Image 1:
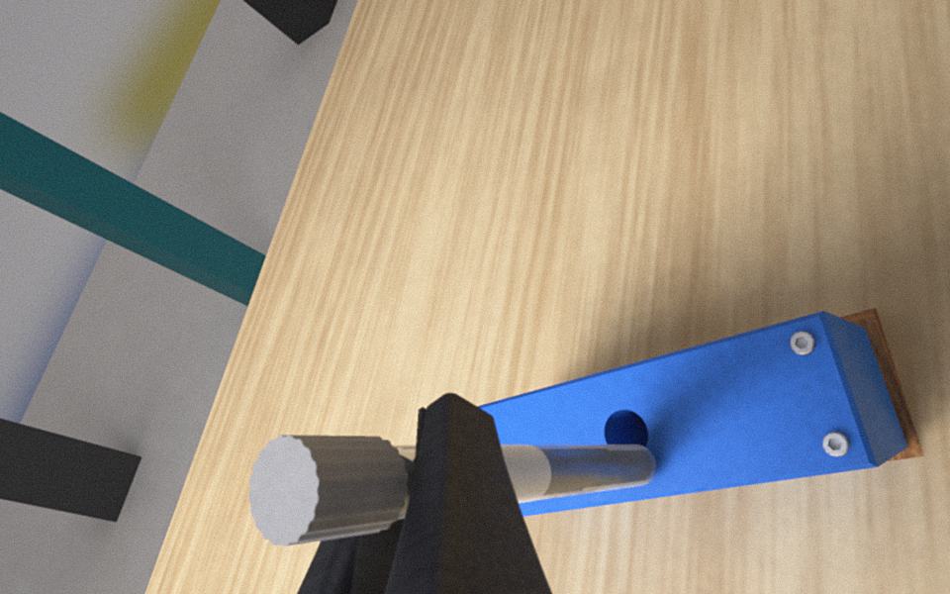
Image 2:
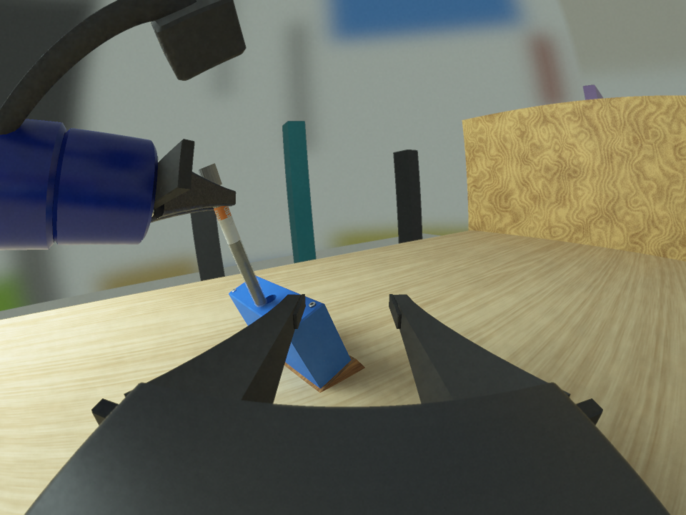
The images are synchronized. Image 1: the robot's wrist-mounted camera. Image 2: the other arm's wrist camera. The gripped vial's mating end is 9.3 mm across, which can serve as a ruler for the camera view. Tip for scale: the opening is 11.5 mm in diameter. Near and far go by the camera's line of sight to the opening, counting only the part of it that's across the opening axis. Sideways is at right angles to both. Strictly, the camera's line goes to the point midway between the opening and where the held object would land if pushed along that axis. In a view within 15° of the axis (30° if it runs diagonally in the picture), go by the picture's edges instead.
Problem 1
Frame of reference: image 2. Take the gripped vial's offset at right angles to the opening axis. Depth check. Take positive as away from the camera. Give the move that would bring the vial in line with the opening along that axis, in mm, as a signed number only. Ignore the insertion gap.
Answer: +4.0
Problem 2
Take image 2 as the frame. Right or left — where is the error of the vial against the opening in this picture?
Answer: Left
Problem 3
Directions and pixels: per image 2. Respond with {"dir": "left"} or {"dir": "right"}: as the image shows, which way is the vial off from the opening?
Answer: {"dir": "left"}
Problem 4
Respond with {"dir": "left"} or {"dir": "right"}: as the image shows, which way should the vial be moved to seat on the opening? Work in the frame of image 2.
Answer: {"dir": "right"}
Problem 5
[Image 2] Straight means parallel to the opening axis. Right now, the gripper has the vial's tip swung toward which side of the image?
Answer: Left
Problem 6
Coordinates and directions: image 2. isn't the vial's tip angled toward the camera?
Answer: no
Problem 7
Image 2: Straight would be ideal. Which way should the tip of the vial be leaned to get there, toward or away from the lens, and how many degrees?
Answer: Toward the lens, 3°
